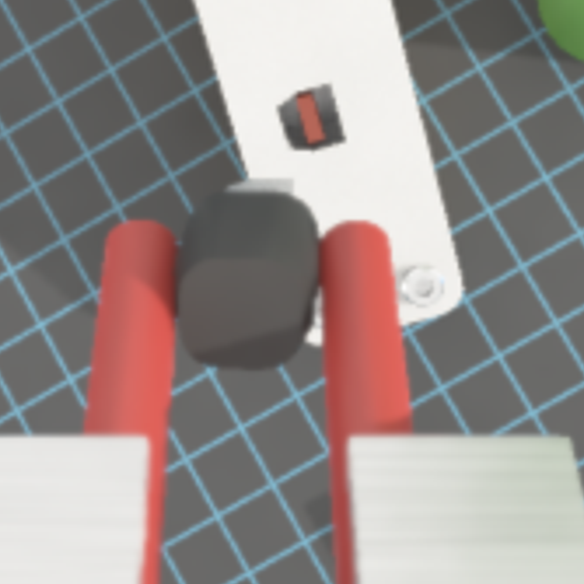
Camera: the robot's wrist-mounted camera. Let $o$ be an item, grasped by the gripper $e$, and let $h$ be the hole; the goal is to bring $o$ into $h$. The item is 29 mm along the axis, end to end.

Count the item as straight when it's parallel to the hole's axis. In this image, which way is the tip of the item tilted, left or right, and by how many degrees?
Right, 4 degrees

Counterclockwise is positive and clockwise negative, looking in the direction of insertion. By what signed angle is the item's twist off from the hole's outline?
-16°

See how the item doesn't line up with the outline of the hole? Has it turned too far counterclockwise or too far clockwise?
clockwise

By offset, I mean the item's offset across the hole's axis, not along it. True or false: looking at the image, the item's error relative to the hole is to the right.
False
